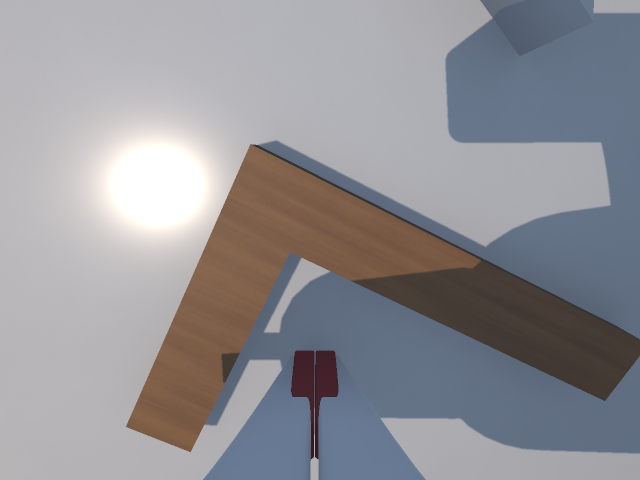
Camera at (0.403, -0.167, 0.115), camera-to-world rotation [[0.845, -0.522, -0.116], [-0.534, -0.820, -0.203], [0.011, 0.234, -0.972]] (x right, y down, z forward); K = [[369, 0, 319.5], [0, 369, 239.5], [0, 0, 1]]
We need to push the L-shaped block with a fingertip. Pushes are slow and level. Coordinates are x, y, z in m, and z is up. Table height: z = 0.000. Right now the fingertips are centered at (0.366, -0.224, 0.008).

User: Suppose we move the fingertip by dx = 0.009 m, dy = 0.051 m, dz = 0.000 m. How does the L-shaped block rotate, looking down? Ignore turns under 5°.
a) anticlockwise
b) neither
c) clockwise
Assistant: c

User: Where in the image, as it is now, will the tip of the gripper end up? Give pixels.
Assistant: (248, 219)

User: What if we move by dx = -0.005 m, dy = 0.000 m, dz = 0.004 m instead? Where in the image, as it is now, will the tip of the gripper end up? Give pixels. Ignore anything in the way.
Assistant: (300, 381)
